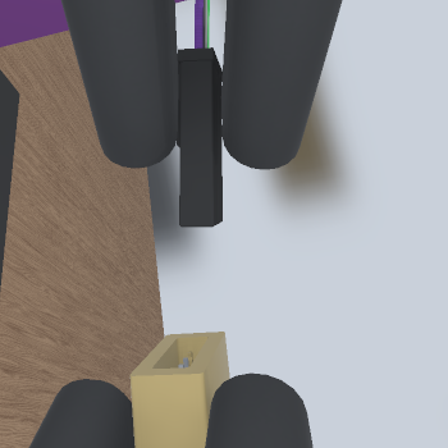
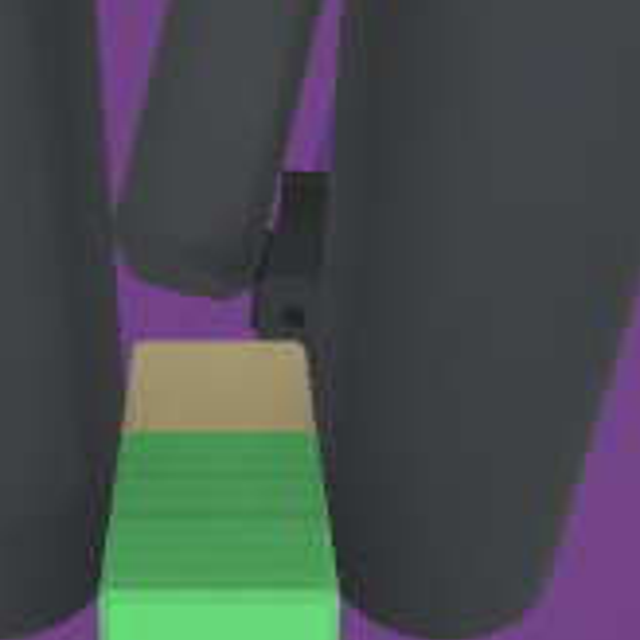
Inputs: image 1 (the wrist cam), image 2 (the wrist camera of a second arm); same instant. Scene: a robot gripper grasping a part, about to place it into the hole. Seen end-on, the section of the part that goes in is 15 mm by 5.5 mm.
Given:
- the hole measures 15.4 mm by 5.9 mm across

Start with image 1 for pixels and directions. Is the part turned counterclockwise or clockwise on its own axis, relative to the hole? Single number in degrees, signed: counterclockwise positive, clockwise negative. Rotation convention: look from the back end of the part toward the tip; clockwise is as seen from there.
+4

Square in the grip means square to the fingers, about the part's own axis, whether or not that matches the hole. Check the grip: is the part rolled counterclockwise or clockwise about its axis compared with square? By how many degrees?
Clockwise, 8 degrees

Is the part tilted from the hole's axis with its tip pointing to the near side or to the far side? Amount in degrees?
Far side, 1 degree

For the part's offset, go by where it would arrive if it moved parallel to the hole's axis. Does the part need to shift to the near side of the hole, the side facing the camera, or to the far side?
far

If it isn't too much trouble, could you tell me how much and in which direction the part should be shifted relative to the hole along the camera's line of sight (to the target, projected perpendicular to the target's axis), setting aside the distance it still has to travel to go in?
1.1 mm away from the camera
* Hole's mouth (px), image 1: [182, 351]
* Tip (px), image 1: [202, 224]
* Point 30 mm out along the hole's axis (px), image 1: [165, 166]
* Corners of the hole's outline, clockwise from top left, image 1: [177, 338], [208, 336], [189, 367], [151, 369]
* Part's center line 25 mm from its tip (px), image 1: [202, 81]
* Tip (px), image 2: [289, 369]
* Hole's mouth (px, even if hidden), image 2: [219, 483]
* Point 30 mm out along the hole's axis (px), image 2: [219, 318]
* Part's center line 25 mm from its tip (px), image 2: [305, 267]
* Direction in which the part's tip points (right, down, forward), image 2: [-0.11, 0.42, -0.90]
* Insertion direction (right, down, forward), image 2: [-0.01, 0.43, -0.90]
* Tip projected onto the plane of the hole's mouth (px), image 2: [301, 486]
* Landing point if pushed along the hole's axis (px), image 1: [216, 349]
